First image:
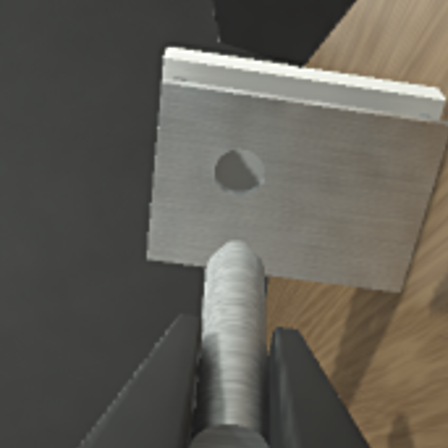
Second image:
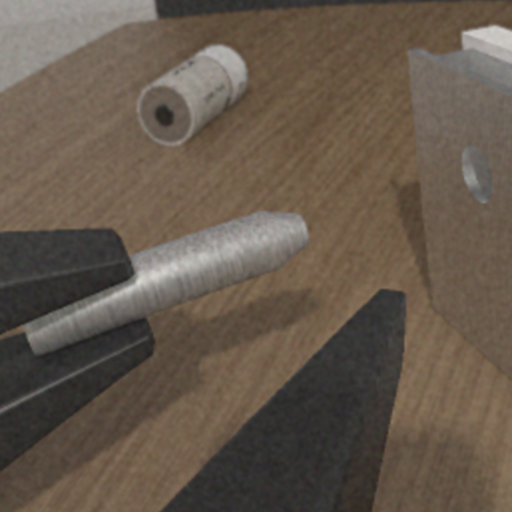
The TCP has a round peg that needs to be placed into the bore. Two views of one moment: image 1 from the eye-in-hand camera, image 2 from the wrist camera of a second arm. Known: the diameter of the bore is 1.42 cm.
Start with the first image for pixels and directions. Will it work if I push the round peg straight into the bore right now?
Yes. It's lined up and straight, so push it straight in.
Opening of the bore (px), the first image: x=239, y=173
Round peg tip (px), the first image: x=236, y=253
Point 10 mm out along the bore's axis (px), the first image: x=239, y=189
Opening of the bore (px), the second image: x=476, y=174
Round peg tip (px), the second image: x=302, y=229
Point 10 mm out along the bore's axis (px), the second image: x=440, y=185
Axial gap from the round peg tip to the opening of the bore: 44 mm
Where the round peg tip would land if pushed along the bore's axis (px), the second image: x=477, y=174
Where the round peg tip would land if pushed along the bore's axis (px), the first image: x=239, y=173
